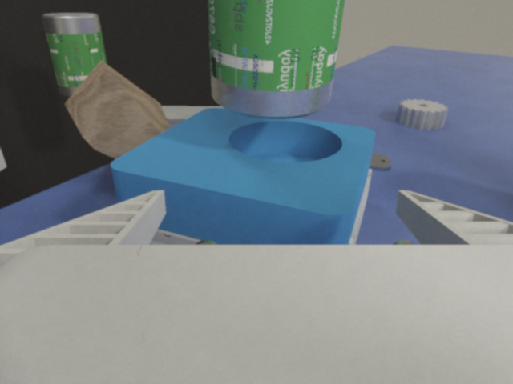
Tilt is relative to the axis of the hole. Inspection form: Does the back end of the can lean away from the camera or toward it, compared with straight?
The back end leans 5.0° toward the camera.
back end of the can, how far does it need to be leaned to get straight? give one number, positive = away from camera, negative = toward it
+5.0°
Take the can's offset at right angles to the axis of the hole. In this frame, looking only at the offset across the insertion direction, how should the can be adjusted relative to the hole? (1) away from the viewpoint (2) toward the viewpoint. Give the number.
1
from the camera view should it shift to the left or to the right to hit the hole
to the right
